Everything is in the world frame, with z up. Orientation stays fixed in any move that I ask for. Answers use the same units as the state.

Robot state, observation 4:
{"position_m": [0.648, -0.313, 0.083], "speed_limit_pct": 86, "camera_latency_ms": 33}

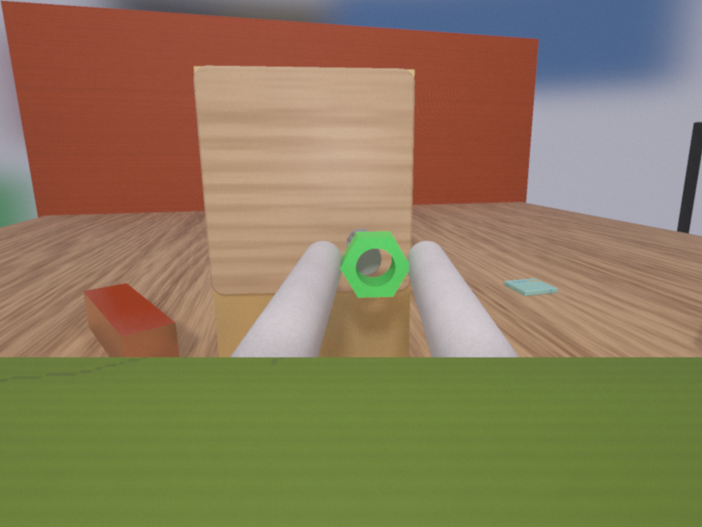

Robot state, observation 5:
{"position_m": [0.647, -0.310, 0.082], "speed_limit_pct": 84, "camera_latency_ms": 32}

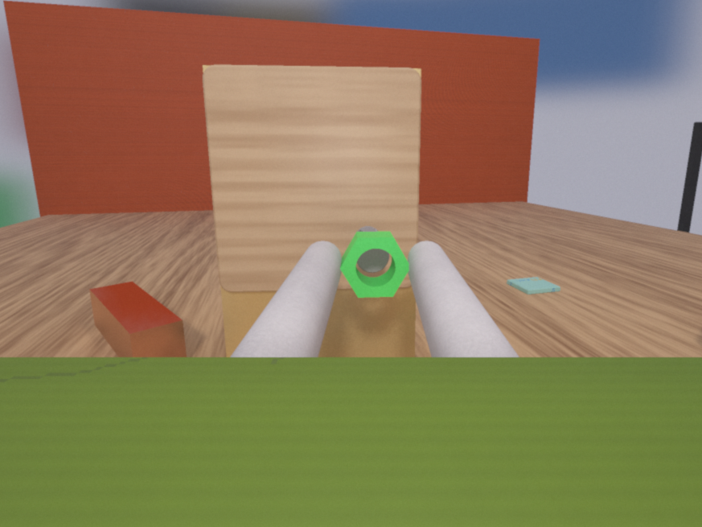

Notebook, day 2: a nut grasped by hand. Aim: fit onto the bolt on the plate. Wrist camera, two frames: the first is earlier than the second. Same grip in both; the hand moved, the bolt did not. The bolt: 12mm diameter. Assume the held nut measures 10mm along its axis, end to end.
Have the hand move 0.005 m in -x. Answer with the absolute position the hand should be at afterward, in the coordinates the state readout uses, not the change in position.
[0.642, -0.310, 0.082]

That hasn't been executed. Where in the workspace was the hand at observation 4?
[0.648, -0.313, 0.083]

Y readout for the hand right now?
-0.310

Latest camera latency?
32 ms
